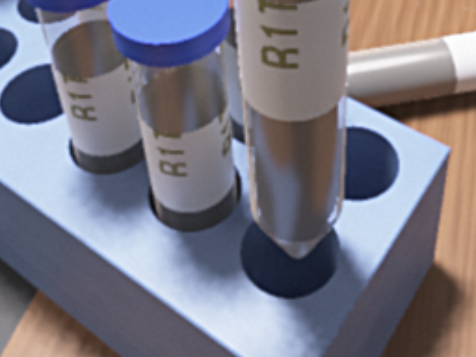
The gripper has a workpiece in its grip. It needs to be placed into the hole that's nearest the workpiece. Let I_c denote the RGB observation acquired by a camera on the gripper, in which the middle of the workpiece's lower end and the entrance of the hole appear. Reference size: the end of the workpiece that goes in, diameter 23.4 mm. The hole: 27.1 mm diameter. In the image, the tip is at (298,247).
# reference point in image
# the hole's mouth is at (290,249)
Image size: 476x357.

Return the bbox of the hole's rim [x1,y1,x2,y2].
[240, 204, 340, 298]
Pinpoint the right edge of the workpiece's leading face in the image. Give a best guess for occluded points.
(309,247)
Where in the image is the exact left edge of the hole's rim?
(240,251)
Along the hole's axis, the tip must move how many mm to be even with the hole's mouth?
1.4 mm
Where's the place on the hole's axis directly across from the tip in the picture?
(290,246)
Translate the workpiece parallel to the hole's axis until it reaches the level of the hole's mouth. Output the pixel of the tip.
(298,250)
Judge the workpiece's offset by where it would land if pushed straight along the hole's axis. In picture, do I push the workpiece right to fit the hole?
No
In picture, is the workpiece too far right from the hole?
Yes
